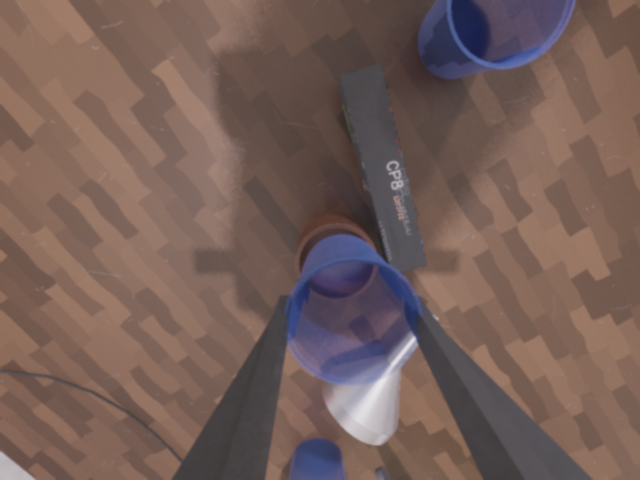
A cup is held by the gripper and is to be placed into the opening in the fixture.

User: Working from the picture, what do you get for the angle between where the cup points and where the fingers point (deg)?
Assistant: 2 deg

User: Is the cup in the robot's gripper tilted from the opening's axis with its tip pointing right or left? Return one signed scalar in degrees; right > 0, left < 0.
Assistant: -1

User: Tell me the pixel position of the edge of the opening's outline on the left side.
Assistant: (299, 269)

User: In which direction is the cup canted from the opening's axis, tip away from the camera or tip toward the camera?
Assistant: Away

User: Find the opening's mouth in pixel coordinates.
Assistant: (336, 264)

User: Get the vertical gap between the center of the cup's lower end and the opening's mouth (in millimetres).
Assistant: 21.7 mm

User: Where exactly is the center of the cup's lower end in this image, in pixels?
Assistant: (341, 271)

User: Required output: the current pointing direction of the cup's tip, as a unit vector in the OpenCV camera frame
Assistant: [0.00, -0.22, 0.98]

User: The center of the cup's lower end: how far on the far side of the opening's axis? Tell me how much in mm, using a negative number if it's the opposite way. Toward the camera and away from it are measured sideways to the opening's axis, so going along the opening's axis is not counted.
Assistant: -3.2

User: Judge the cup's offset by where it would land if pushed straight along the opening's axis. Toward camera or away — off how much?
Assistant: 3.2 mm toward the camera.

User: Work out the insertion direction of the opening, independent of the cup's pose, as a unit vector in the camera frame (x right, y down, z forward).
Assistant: [0.00, -0.29, 0.96]

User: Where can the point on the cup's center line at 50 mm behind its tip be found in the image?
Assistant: (349, 307)

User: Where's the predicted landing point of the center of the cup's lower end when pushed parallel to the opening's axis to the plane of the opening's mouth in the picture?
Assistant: (339, 259)

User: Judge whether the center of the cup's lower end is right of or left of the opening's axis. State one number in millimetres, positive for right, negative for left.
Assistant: 2.6

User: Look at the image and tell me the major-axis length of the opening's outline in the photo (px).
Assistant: 75 px

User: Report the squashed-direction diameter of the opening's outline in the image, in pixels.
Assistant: 69 px
